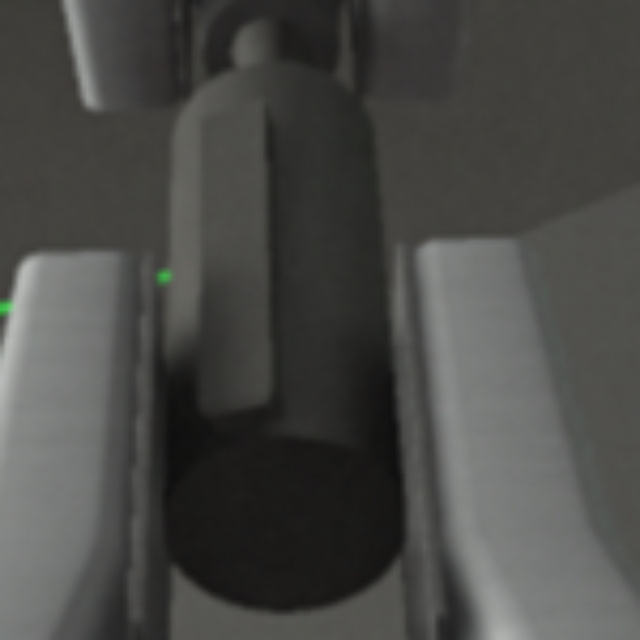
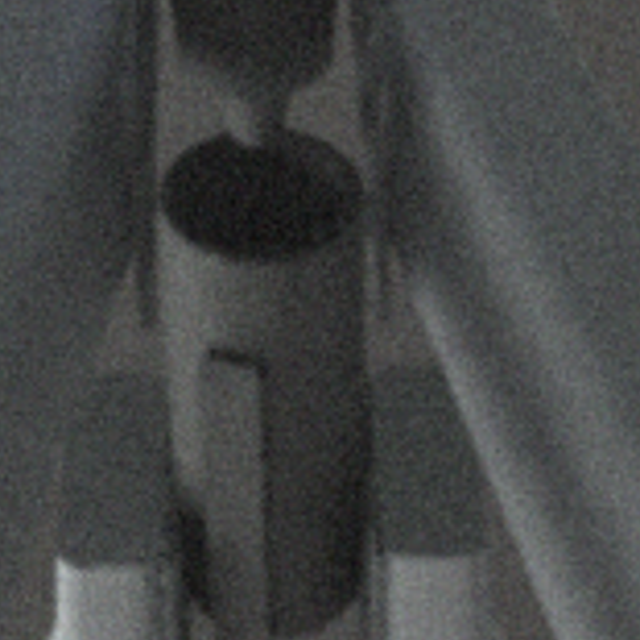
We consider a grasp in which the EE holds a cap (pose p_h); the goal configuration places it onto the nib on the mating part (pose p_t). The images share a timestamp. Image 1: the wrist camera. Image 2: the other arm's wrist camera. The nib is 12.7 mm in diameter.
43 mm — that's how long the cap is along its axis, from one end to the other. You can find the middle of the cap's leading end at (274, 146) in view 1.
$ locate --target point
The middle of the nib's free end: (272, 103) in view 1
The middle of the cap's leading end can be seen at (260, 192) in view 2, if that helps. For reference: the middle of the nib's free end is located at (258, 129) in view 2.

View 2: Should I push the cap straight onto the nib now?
Yes. It's lined up and straight, so slide it straight on.
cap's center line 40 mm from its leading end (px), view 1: (284, 496)
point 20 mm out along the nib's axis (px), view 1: (277, 254)
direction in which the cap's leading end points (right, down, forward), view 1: [0.01, -0.68, 0.73]
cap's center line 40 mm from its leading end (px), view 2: (272, 541)
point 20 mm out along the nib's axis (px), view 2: (264, 323)
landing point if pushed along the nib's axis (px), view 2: (258, 129)
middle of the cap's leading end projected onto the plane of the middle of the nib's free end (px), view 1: (272, 103)
